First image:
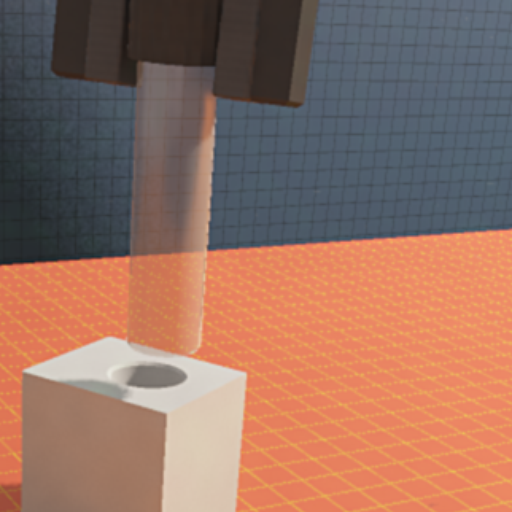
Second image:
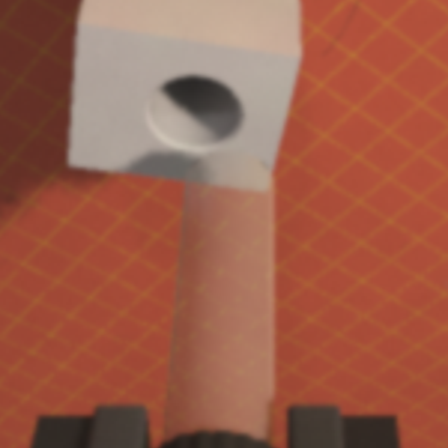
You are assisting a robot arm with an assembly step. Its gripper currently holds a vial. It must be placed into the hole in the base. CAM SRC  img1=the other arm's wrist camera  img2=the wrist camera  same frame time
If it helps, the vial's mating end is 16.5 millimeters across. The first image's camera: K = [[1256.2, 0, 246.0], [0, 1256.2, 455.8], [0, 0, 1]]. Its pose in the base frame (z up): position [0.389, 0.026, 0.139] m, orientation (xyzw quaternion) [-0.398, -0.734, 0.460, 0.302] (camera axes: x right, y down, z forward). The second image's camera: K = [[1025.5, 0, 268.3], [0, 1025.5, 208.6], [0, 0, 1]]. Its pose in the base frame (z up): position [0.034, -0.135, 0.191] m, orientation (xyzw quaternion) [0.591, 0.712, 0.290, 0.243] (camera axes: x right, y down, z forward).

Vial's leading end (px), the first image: (163, 346)
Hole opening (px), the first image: (147, 374)
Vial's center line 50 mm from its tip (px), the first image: (175, 117)
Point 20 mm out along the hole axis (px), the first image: (151, 291)
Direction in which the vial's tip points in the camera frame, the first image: [-0.08, 0.92, 0.39]
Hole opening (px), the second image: (194, 114)
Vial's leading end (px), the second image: (229, 180)
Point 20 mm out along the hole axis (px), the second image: (188, 187)
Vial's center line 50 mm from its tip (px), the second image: (219, 403)
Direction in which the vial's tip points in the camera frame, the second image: [0.00, -0.70, 0.71]
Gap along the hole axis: 10.2 mm
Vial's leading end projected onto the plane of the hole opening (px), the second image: (231, 144)
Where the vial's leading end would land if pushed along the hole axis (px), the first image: (161, 389)
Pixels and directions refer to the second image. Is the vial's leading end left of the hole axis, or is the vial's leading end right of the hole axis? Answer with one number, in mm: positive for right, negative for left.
7.3
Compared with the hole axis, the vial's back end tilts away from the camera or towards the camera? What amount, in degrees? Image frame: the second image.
0°
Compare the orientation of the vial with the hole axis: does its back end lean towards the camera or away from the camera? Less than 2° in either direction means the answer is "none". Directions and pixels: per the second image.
none
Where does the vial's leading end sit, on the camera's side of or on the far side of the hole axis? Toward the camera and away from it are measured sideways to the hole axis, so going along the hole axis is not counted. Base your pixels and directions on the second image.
Far side
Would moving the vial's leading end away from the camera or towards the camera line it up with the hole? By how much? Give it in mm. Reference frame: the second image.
Towards, 6.8 mm
